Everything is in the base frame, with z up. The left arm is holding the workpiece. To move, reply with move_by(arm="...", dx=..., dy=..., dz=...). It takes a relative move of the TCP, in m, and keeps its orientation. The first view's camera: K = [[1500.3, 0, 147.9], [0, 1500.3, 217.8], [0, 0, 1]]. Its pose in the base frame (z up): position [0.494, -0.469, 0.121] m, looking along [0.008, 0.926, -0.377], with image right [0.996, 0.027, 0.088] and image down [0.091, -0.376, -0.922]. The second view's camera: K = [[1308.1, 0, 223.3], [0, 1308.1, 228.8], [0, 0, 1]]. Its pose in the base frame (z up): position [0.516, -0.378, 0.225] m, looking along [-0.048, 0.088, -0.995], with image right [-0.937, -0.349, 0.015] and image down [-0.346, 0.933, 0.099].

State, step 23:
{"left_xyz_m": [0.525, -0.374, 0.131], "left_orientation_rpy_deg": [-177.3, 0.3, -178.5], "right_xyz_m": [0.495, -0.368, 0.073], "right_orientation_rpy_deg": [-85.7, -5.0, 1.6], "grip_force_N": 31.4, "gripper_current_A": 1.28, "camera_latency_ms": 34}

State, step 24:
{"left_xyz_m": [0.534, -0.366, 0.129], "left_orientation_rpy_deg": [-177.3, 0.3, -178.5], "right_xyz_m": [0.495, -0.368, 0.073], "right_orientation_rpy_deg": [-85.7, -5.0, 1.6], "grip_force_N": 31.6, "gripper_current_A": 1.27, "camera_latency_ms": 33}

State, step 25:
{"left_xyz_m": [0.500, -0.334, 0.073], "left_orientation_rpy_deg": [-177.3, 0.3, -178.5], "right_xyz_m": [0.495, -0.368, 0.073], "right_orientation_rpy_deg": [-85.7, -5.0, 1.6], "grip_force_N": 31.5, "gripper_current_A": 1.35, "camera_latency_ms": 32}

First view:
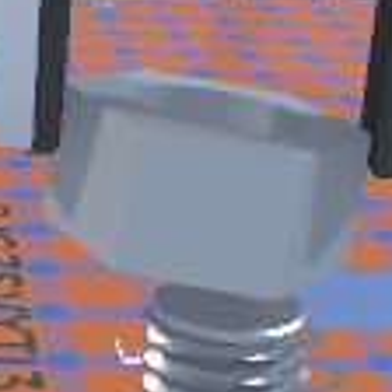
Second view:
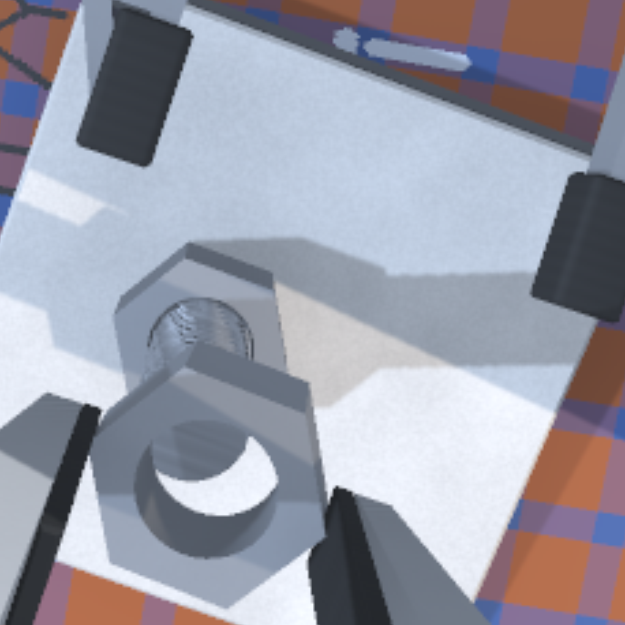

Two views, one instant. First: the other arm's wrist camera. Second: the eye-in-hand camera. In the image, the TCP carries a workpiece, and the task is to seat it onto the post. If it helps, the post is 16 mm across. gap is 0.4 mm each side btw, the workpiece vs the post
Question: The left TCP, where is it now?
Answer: [0.500, -0.334, 0.073]
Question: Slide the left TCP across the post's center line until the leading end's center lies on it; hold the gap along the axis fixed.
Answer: move_by(arm="left", dx=0.004, dy=0.000, dz=0.000)
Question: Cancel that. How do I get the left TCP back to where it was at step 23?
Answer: move_by(arm="left", dx=0.025, dy=-0.040, dz=0.058)
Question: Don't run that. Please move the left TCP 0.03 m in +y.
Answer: move_by(arm="left", dx=0.000, dy=0.030, dz=0.000)
